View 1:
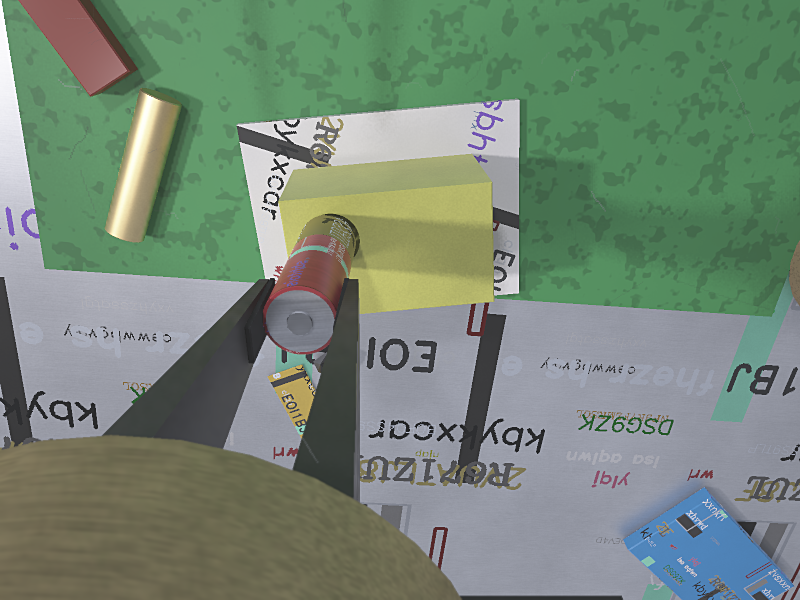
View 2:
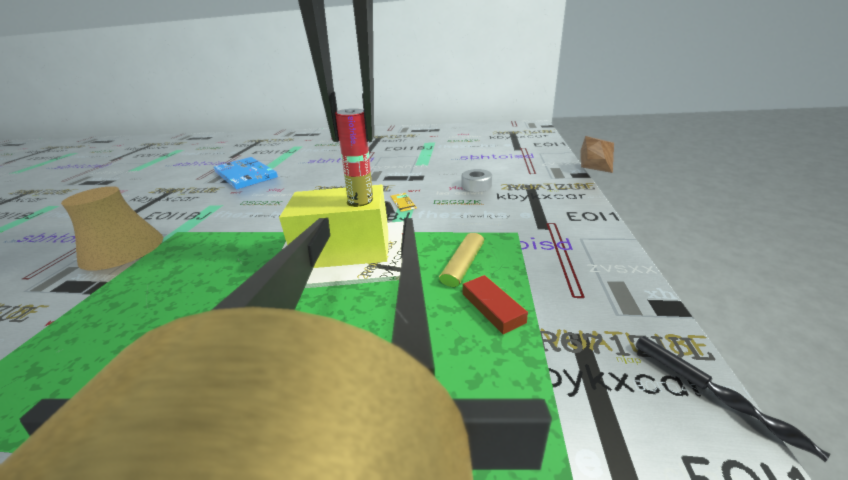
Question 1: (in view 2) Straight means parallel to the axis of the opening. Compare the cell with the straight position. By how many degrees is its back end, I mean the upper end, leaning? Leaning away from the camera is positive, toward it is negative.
-2°
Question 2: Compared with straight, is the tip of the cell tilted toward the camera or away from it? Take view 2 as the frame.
The tip is tilted 2° away from the camera.
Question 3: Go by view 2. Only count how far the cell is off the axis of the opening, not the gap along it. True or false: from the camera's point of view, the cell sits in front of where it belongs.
True
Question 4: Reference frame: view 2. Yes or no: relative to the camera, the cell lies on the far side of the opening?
No
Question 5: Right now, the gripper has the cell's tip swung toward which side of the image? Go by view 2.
Left
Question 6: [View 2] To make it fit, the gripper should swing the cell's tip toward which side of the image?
Right
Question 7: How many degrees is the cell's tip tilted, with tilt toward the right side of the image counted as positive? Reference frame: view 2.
-3°
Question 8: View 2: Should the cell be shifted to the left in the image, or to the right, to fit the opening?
It should be shifted to the left.
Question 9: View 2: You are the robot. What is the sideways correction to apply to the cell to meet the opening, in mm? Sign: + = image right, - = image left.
-1.0 mm
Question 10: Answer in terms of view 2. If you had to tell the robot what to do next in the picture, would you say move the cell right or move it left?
I'd say move it left.
